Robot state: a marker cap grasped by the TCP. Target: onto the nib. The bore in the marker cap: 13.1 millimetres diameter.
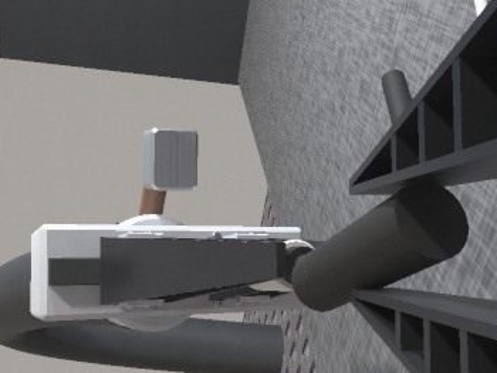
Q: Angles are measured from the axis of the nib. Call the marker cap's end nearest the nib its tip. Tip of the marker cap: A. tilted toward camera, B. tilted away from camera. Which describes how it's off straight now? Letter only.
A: A
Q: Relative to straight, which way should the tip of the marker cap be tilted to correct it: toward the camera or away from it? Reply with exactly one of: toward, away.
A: away
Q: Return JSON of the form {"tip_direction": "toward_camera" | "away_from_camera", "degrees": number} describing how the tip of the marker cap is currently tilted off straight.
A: {"tip_direction": "toward_camera", "degrees": 7}
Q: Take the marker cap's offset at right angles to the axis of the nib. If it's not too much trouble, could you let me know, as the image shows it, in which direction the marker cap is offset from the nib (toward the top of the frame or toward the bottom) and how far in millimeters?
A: Toward the bottom of the frame, 5.1 mm
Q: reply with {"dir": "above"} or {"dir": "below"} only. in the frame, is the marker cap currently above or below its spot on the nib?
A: {"dir": "below"}
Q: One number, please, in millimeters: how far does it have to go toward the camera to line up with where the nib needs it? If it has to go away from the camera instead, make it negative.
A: -2.5 mm
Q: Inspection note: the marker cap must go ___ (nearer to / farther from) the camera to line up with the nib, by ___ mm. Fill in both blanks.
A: Farther from, 2.5 mm
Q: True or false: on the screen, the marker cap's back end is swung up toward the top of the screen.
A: True
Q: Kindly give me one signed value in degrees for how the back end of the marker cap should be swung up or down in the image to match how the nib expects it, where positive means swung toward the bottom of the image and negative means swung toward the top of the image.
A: +13°
